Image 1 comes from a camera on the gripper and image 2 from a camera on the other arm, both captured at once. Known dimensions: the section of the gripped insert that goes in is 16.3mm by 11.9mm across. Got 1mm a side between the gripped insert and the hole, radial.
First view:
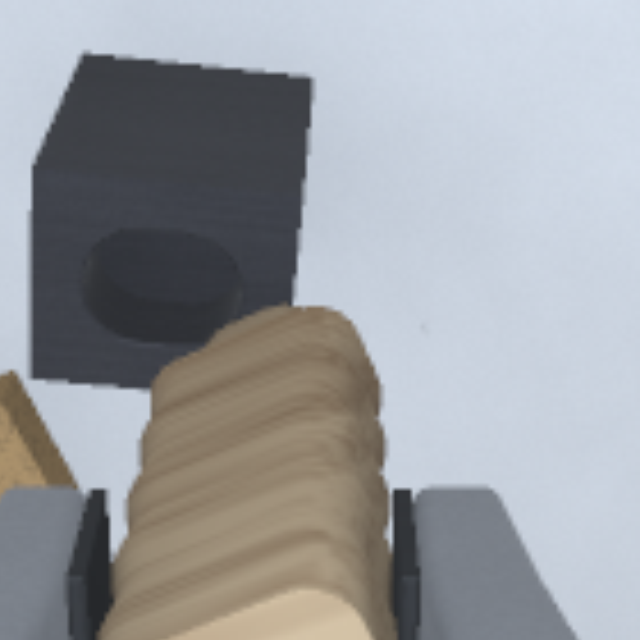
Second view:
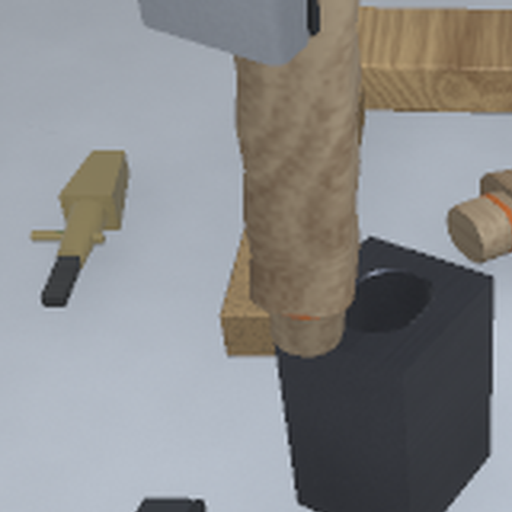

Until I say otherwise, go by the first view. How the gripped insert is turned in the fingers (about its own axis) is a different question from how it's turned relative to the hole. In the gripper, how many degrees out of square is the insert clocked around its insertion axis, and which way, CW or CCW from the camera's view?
24° CCW
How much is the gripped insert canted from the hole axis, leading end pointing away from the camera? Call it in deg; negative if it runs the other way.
5
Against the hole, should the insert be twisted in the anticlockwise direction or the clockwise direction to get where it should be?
clockwise
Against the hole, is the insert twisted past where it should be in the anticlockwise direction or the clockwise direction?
anticlockwise
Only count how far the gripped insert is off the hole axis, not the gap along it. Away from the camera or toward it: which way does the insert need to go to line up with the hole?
toward
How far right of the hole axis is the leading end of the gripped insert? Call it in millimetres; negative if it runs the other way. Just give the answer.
13.5
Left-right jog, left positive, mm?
13.5 mm
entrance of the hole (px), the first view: (162, 290)
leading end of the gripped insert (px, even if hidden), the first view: (269, 358)
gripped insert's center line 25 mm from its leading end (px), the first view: (263, 441)
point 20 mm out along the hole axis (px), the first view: (144, 366)
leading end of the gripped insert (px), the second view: (308, 324)
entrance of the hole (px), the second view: (385, 299)
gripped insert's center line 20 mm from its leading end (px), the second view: (304, 225)
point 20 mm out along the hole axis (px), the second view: (379, 197)
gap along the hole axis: 0.8 mm
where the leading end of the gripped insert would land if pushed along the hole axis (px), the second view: (308, 328)
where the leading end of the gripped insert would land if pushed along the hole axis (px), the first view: (269, 356)
